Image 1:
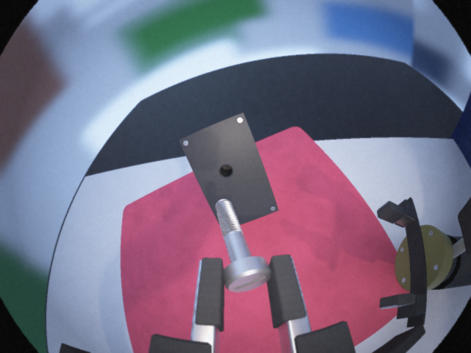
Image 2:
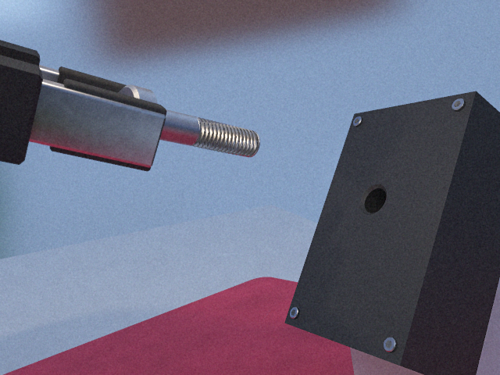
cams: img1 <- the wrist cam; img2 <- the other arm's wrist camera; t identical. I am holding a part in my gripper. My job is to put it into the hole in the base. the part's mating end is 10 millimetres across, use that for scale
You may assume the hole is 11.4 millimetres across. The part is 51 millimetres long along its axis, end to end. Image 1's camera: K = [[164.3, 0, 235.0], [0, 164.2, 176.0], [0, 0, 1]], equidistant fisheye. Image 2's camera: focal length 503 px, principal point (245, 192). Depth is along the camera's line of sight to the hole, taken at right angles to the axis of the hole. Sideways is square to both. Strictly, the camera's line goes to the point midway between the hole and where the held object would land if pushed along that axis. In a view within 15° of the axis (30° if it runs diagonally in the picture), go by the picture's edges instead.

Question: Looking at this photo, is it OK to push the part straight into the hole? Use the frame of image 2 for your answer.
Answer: Not yet. Swing the part's tail end 13° toward the top of the picture and 14° further from the camera, pivoting on its tip. Move the part 5 mm toward the top of the picture. Then push it straight in.
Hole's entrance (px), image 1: (226, 171)
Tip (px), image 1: (223, 205)
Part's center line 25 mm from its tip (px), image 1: (233, 236)
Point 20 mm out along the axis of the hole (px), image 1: (225, 177)
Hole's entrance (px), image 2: (373, 199)
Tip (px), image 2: (251, 144)
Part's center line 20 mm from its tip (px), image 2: (206, 134)
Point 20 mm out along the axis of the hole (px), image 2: (340, 179)
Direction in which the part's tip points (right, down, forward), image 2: [0.77, 0.11, 0.63]
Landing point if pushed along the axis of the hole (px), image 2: (366, 210)
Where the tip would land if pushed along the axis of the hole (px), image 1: (226, 177)
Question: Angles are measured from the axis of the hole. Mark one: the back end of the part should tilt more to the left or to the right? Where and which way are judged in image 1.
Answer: left
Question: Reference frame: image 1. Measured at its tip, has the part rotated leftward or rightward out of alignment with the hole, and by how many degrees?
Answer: Leftward, 13°
